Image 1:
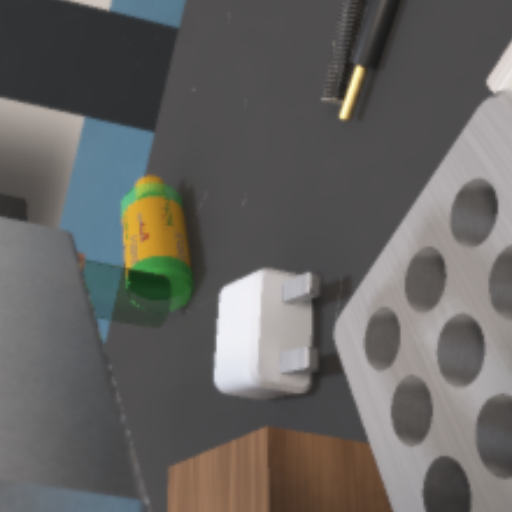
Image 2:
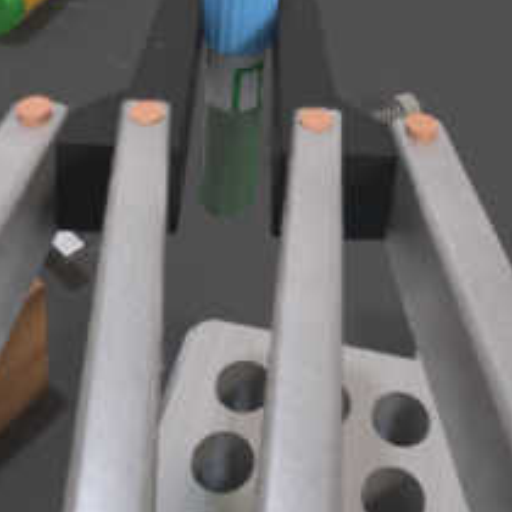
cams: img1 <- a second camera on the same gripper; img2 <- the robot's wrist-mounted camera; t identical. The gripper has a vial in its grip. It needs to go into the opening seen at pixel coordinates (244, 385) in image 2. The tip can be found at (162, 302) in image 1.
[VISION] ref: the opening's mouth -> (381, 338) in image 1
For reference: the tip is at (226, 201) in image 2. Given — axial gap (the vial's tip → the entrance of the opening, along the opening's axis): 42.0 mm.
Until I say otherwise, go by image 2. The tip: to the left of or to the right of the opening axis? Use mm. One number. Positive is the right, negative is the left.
-7
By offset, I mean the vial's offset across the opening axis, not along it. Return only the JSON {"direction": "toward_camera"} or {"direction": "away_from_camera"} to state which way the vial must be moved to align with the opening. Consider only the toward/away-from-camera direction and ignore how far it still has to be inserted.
{"direction": "toward_camera"}
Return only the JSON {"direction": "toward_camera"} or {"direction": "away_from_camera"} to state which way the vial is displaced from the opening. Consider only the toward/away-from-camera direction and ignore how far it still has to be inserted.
{"direction": "away_from_camera"}
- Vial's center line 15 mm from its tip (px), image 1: (91, 288)
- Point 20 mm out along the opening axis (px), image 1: (288, 320)
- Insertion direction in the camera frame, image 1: [0.96, 0.21, 0.17]
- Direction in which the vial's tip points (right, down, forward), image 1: [0.96, 0.21, 0.17]
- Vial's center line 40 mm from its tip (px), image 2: (238, 29)
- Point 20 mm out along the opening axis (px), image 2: (250, 316)
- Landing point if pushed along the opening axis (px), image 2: (216, 351)
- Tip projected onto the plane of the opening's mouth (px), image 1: (353, 339)
